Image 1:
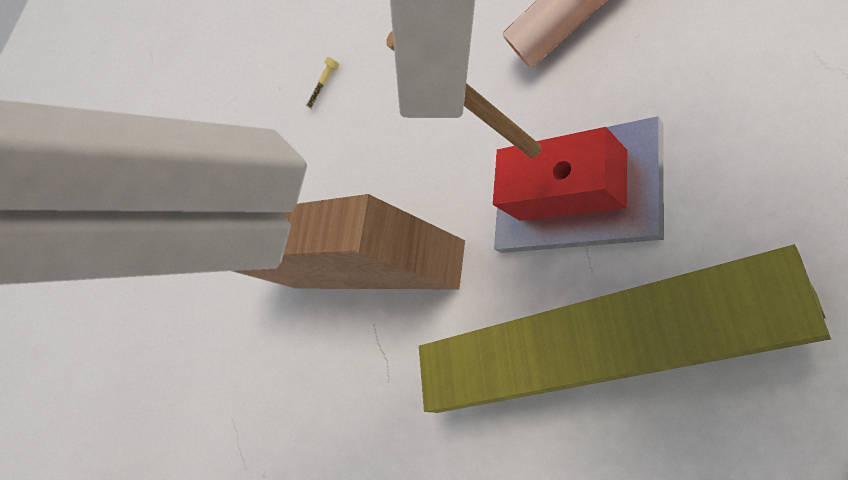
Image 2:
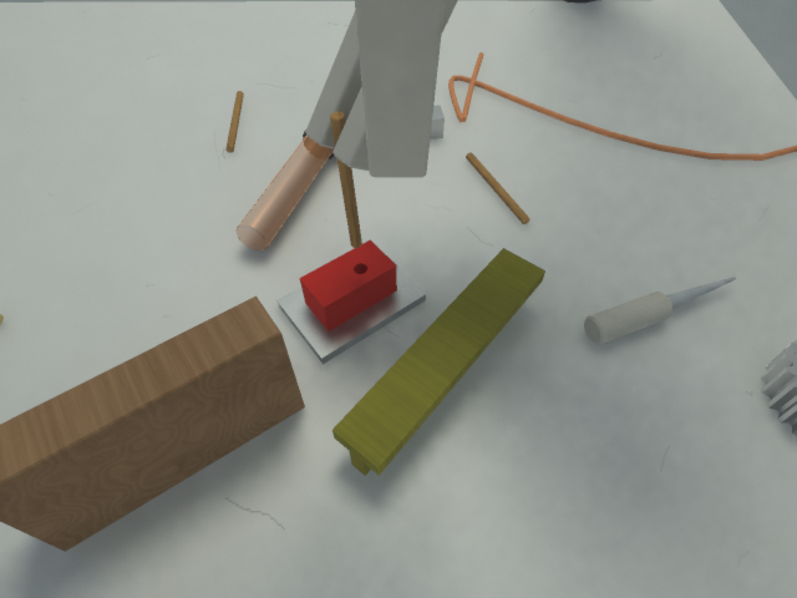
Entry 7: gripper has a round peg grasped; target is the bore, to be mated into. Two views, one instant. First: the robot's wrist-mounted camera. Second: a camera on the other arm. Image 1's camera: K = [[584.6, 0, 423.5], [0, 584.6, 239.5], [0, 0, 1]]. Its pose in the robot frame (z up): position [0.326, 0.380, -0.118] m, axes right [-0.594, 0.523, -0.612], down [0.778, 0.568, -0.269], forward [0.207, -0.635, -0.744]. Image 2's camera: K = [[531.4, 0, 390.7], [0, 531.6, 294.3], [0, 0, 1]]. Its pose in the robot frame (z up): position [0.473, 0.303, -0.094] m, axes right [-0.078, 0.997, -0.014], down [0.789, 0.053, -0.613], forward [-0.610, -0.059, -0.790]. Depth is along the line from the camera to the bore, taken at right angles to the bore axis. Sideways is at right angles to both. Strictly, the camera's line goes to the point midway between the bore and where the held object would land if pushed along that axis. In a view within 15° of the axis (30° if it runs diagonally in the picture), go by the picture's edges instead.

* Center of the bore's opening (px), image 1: (561, 170)
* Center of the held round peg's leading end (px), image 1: (534, 150)
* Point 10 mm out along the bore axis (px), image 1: (546, 158)
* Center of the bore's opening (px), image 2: (360, 268)
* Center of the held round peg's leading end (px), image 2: (356, 244)
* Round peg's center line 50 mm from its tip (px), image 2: (341, 143)
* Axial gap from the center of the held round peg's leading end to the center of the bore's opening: 16.3 mm
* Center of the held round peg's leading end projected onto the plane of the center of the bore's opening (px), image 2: (358, 269)
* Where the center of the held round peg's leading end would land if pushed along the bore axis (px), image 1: (559, 170)
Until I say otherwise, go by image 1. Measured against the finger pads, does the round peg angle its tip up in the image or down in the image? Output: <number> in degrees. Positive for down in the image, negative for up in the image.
+2.4
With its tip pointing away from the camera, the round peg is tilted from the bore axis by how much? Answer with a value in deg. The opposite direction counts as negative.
-2.2
